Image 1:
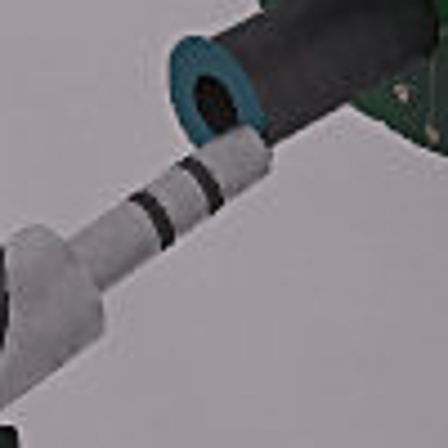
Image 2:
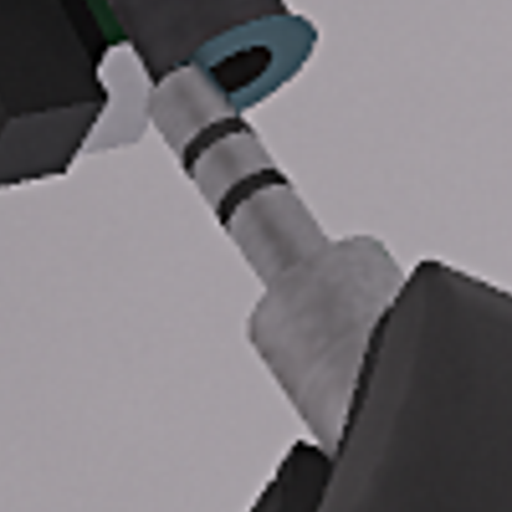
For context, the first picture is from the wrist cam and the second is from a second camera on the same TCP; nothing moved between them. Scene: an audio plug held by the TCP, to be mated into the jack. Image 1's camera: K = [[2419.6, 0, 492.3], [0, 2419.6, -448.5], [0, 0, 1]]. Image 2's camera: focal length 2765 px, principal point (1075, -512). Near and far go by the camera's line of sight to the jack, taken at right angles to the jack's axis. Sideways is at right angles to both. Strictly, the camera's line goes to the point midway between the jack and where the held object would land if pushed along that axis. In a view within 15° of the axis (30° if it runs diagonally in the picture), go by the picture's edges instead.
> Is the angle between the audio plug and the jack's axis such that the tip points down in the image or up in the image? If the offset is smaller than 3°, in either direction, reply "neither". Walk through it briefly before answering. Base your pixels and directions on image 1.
Tip at (257, 144)
10 mm back along its center line: (121, 240)
If it were straight, that would be at (120, 222)
The difference has a component of 16.6 px down in the image
At about 18.62 px/mm, that's 16.6 / 18.62 = 0.9 mm
Its rear end leans asin(0.9 / 10) = 5° that way, so its tip points up in the image
So: up
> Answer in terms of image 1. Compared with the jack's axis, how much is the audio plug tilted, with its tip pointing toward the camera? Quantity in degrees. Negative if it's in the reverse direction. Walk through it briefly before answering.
If it were straight, the audio plug would be seen about 57° from end-on
It's seen about 63° from end-on
Its rear end leans 63 - 57 = 6° away from the camera, so its tip points toward the camera
So: 6
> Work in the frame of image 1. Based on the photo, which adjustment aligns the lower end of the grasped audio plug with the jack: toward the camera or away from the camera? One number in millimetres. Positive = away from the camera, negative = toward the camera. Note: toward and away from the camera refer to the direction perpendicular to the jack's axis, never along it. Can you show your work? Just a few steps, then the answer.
Image 1: tip at (257, 144), jack at (216, 105)
Image 2: tip at (172, 83), jack at (234, 71)
Let g be the gap along the axis, d the offset away from image 1's camera, and s the offset downward in image 1
s ≈ 3.1 mm
In image 1 it looks -1.1 mm out along the axis: 0.85 g + 0.53 d - 0.01 s = -1.1
In image 2 it looks -2.8 mm across the axis (right is positive): 1.0 d - 0.09 s = -2.8
Solving: g = 0.3 mm, d = -2.5 mm
So: 2.5
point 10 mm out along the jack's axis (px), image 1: (79, 180)
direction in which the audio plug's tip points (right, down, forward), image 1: [0.68, -0.37, 0.63]
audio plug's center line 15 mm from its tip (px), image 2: (328, 308)
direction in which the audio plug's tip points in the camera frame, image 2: [-0.64, -0.59, 0.49]
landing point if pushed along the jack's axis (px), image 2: (170, 78)
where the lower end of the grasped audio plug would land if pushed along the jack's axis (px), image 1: (261, 142)
